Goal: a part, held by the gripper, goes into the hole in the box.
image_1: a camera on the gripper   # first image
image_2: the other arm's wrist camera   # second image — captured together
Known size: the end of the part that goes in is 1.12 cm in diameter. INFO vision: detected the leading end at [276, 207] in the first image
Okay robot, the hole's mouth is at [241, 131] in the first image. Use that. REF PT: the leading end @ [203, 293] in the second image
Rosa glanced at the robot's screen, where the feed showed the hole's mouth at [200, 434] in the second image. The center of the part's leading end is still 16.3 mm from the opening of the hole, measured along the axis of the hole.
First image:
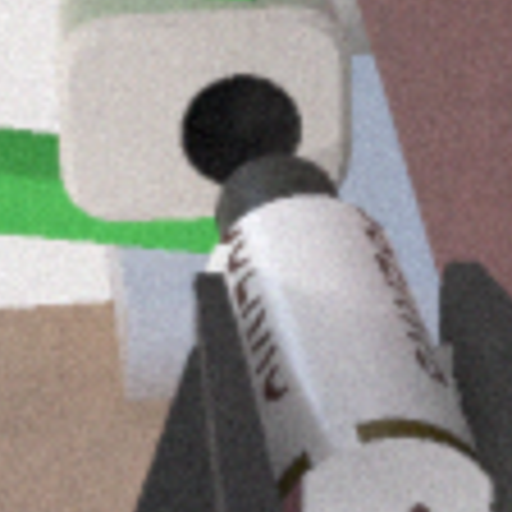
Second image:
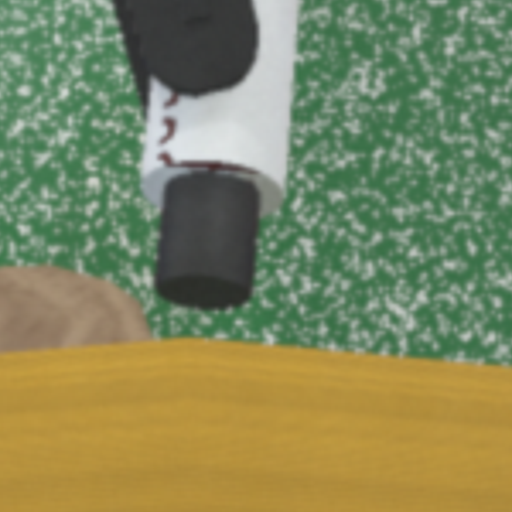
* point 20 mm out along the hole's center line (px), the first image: [260, 223]
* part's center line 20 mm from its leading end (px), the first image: [317, 331]
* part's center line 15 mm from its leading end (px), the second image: [214, 171]
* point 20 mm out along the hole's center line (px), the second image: [200, 256]
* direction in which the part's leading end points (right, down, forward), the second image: [-0.08, 0.94, -0.33]
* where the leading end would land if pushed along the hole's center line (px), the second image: [202, 437]
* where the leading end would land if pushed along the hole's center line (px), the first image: [259, 133]
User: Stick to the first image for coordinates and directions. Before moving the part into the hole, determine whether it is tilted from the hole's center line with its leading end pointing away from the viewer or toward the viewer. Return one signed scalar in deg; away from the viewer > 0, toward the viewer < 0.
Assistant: -5
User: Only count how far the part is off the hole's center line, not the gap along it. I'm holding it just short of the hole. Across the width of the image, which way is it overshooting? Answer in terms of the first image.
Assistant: To the right.
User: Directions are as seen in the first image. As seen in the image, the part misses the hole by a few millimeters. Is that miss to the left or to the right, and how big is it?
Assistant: To the right, 1.7 mm
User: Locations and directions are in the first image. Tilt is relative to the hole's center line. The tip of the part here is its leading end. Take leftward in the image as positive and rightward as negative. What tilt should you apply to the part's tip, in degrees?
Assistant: -3°
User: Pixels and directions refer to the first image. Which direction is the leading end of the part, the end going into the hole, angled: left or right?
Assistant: left
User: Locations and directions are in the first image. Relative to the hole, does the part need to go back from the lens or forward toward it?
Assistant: Forward toward the lens, 0.6 mm.
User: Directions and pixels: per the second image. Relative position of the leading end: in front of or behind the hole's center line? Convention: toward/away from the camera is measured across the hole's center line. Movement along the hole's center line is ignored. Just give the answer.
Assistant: behind
